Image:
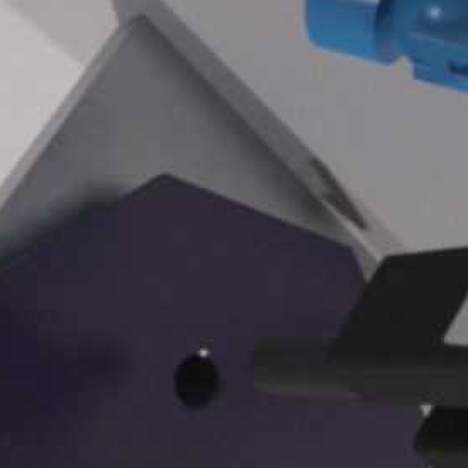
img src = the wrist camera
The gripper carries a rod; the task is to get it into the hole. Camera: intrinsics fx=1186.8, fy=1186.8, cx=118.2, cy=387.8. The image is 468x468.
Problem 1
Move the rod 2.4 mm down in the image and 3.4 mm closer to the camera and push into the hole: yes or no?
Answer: No. That move goes the wrong way. Shift the rod 2.4 mm down in the image and 3.4 mm farther from the camera. Then slide it straight in.

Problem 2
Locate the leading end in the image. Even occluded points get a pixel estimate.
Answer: (269, 364)

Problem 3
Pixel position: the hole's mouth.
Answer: (199, 380)

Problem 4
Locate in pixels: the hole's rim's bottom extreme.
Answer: (198, 407)

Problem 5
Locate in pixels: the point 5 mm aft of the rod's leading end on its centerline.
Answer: (294, 365)

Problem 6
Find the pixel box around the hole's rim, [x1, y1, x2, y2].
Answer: [176, 354, 221, 407]

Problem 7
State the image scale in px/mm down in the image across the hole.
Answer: 6.7

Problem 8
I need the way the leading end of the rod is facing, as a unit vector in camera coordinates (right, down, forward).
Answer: [-0.52, -0.03, 0.85]

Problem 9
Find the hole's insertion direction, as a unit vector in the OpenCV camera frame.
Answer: [-0.49, -0.02, 0.87]

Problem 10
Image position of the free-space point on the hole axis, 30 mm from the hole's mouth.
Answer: (330, 384)

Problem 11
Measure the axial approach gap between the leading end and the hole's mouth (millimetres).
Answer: 21.8 mm

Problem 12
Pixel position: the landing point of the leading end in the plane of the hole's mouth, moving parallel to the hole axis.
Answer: (180, 364)

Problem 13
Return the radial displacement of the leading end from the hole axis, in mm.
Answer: 4.2 mm
